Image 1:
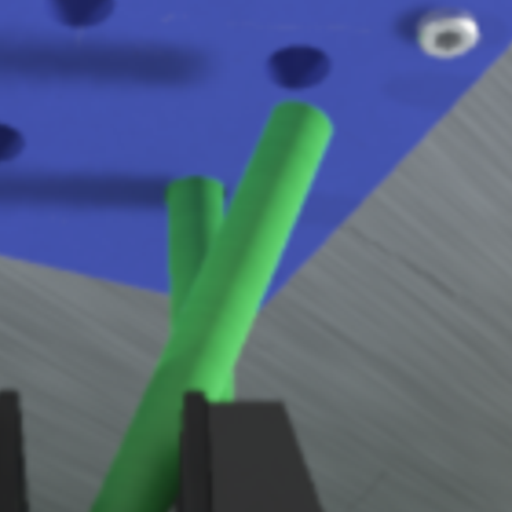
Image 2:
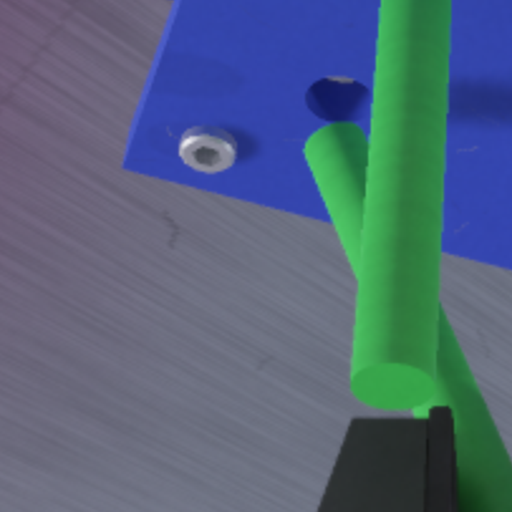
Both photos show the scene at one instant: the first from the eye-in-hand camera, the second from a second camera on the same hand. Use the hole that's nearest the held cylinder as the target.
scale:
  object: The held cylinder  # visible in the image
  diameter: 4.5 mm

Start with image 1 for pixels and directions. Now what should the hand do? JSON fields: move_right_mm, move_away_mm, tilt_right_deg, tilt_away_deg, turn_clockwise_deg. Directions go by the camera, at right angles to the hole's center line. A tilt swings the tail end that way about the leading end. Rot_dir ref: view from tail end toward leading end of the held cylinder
{"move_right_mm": 0.1, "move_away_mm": -0.5, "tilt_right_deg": 21, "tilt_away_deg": 6, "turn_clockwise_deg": 0}
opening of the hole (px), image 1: (297, 67)
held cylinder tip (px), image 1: (301, 123)
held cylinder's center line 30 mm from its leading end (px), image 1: (151, 462)
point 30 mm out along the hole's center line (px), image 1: (327, 430)
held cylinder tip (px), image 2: (334, 144)
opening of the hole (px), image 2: (339, 100)
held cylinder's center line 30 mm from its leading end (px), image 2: (484, 488)
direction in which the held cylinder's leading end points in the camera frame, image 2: [-0.38, -0.76, 0.53]
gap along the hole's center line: 5 mm
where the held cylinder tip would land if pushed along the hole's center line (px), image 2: (339, 95)
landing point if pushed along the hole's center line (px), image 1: (296, 72)
